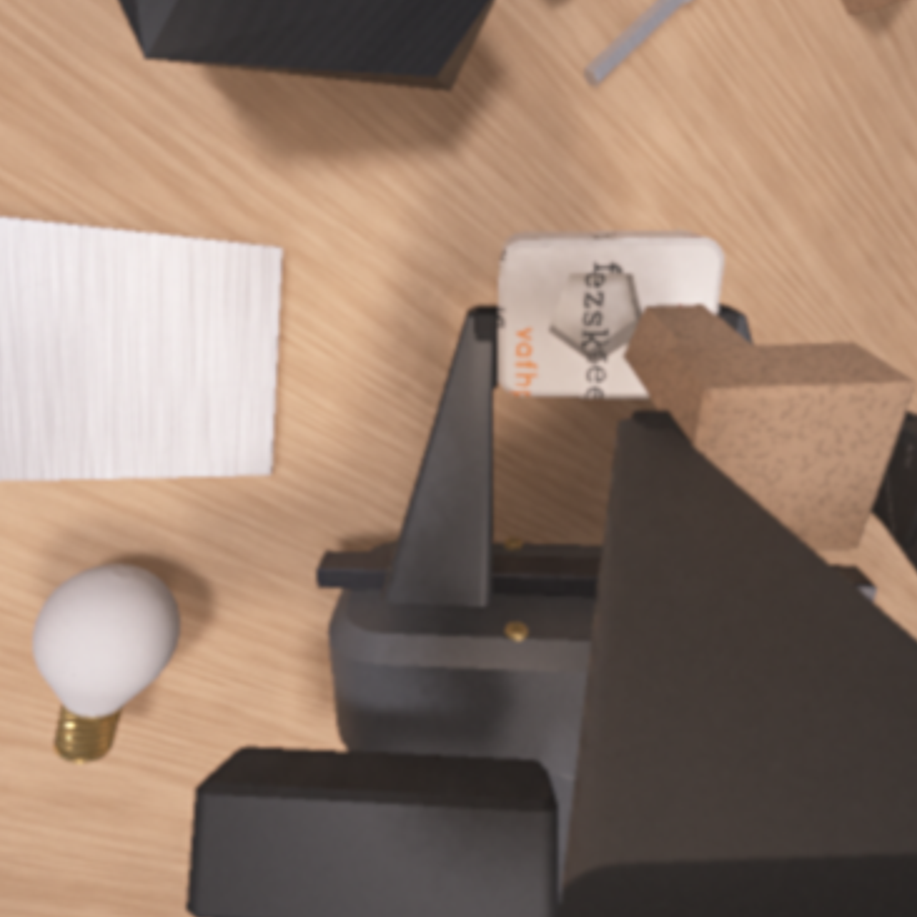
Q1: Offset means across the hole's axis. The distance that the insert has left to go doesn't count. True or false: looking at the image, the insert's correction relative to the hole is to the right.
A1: False
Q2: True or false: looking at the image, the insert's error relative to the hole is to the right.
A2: True
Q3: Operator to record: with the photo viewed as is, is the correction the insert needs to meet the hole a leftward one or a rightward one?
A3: Leftward
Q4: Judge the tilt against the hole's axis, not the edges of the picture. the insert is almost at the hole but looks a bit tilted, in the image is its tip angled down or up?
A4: its tip is angled up.
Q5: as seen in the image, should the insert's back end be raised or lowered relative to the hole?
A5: it should be raised.
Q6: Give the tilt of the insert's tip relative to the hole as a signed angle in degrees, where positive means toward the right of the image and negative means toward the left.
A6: -6°
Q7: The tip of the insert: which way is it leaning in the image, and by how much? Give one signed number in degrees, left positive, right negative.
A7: 6°
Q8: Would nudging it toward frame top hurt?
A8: No
